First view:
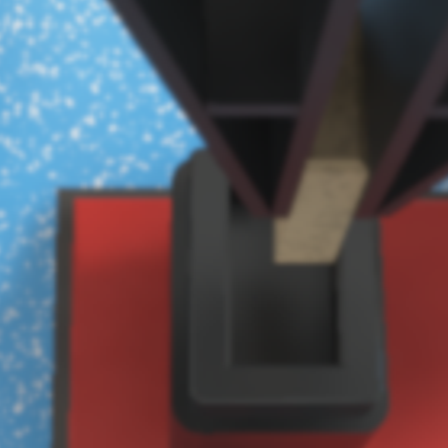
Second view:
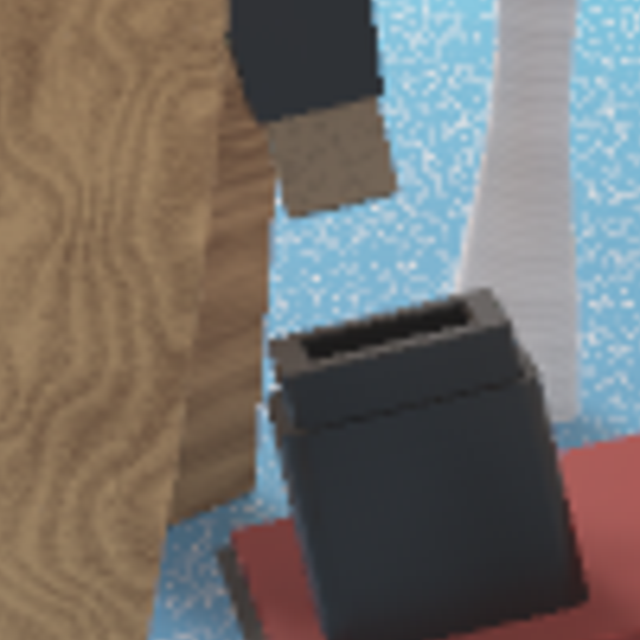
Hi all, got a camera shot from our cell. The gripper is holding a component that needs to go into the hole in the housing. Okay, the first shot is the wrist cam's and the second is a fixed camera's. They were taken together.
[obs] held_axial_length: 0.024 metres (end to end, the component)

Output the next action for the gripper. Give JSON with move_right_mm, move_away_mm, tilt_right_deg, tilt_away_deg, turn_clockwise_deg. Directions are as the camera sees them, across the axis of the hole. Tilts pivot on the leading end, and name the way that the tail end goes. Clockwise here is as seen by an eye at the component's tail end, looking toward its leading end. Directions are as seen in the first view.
{"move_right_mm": 0.4, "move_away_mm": -2.1, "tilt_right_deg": 0, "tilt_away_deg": 0, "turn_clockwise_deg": 0}
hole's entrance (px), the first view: (284, 270)
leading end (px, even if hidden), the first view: (301, 194)
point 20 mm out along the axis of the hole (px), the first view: (302, 205)
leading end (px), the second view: (342, 205)
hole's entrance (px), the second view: (387, 330)
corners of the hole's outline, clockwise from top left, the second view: (302, 338), (460, 301), (474, 321), (313, 360)
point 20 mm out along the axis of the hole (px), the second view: (354, 186)
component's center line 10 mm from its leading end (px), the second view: (325, 132)
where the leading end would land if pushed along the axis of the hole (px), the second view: (371, 333)
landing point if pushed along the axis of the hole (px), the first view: (285, 253)
